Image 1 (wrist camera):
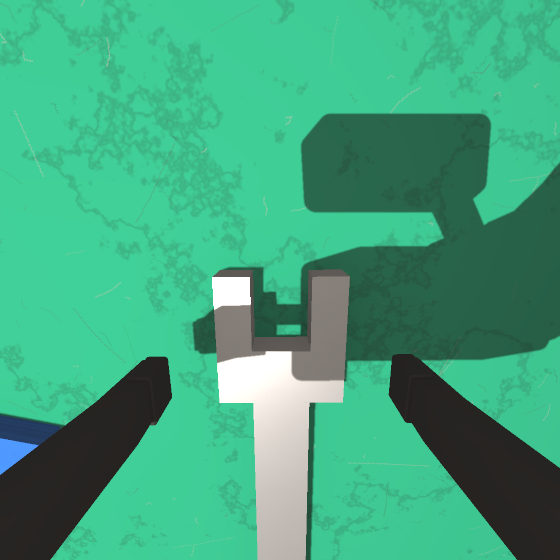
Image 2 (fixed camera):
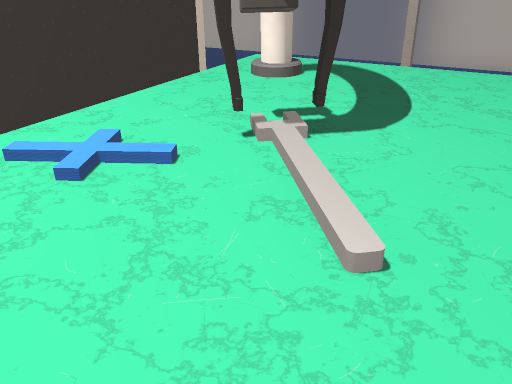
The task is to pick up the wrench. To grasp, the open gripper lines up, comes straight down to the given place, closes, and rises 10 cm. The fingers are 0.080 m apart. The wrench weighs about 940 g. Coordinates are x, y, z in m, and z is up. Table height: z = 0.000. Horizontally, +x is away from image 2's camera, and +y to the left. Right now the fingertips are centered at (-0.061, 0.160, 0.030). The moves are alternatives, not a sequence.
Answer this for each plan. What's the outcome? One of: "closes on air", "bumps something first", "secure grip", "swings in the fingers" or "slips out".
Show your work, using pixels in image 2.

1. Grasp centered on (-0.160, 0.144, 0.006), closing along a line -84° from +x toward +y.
Open fingertips: (257, 164) and (343, 159)
Their height above the table: 0.006 m
Way in: clear.
The fingers overlap it by 0.008 m from their tips.
Width at the pads: 0.025 m
Once gripped, the pads press on it head-on.
Weight: about 940 g
Center of mass: (301, 160), 0.001 m horizontally from the middle of where it's gripped
The pads can hold that.
Answer: secure grip

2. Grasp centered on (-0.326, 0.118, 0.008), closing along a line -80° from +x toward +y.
Open fingertips: (303, 274) and (433, 260)
Their height above the table: 0.008 m
Way in: clear.
The fingers overlap it by 0.006 m from their tips.
They meet a corner or a slope.
That's too steep for friction to hold.
Answer: slips out

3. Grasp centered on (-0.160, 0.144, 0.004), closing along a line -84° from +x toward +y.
Open fingertips: (257, 166) and (343, 161)
Their height above the table: 0.004 m
Way in: clear.
The fingers overlap it by 0.010 m from their tips.
Width at the pads: 0.024 m
Once gripped, the pads press on it head-on.
Weight: about 940 g
Center of mass: (301, 160), 0.001 m horizontally from the middle of where it's gripped
The pads can hold that.
Answer: secure grip

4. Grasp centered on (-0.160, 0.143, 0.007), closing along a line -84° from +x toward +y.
Open fingertips: (258, 163) and (343, 159)
Their height above the table: 0.007 m
Way in: clear.
The fingers overlap it by 0.008 m from their tips.
Width at the pads: 0.024 m
Once gripped, the pads press on it head-on.
Weight: about 940 g
Center of mass: (301, 160), 0.001 m horizontally from the middle of where it's gripped
The pads can hold that.
Answer: secure grip

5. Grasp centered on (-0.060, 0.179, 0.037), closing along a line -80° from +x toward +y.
Open fingertips: (224, 102) and (297, 98)
Their height above the table: 0.037 m
Way in: clear.
Between the pads: nothing. They close 0.023 m short of it.
Answer: closes on air

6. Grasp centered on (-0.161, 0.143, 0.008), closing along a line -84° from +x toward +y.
Open fingertips: (258, 162) and (344, 157)
Their height above the table: 0.008 m
Way in: clear.
The fingers overlap it by 0.006 m from their tips.
Width at the pads: 0.025 m
Once gripped, the pads press on it head-on.
Weight: about 940 g
Center of mass: (301, 160), 0.000 m horizontally from the middle of where it's gripped
The pads can hold that.
Answer: secure grip

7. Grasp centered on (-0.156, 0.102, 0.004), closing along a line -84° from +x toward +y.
Open fingertips: (303, 164) and (387, 160)
Their height above the table: 0.004 m
Way in: a finger hits the wrench at (304, 157).
Answer: bumps something first

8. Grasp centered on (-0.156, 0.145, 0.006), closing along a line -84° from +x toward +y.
Open fingertips: (256, 162) and (341, 158)
Their height above the table: 0.006 m
Way in: clear.
The fingers overlap it by 0.008 m from their tips.
Width at the pads: 0.024 m
Once gripped, the pads press on it head-on.
Weight: about 940 g
Center of mass: (301, 160), 0.004 m horizontally from the middle of where it's gripped
The pads can hold that.
Answer: secure grip
